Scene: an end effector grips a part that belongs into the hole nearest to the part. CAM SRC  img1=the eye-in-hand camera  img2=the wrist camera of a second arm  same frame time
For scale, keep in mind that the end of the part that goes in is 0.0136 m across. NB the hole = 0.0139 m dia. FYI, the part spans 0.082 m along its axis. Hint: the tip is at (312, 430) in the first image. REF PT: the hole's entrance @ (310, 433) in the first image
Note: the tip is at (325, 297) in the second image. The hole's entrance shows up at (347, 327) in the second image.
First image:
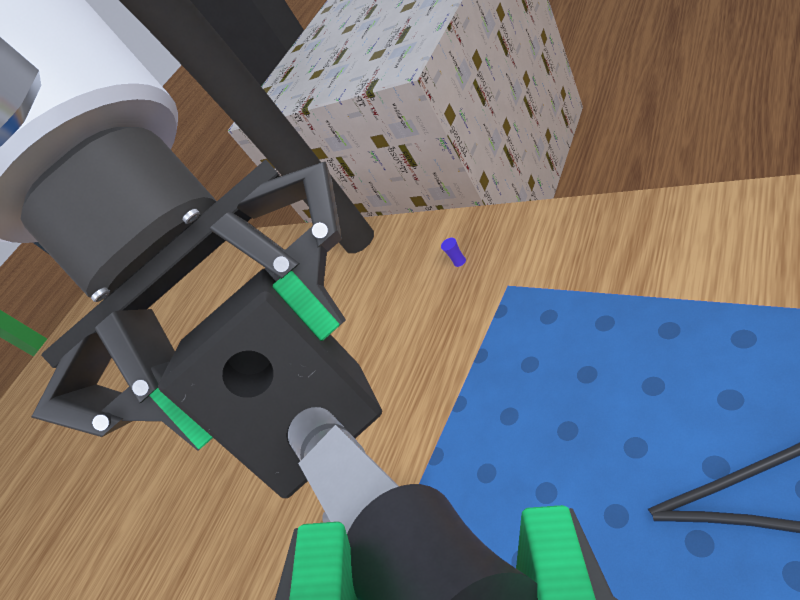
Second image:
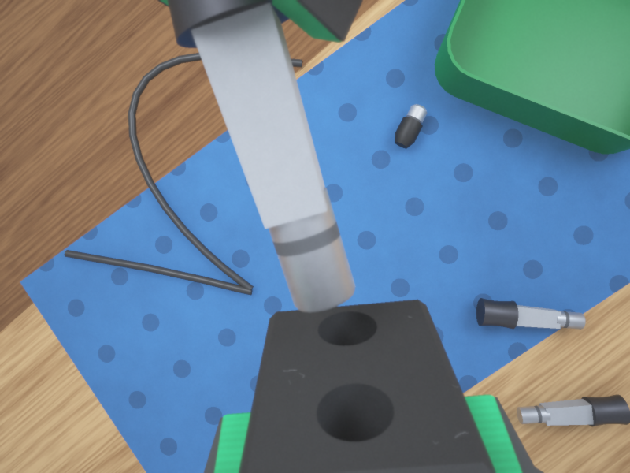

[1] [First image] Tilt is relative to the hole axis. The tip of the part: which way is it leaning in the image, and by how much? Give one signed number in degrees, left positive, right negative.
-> 13°
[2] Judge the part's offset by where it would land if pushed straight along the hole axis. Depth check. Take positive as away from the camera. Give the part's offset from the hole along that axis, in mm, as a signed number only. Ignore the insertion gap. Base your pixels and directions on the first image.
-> -6.6
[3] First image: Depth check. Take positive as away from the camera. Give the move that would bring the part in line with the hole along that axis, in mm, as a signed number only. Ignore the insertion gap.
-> +6.6
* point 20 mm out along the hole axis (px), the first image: (316, 467)
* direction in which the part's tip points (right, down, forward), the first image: [-0.44, -0.17, 0.88]
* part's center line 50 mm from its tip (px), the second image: (249, 55)
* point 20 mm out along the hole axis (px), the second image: (339, 249)
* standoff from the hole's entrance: 11.7 mm
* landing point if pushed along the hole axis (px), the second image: (330, 342)
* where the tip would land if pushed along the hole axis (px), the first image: (308, 412)
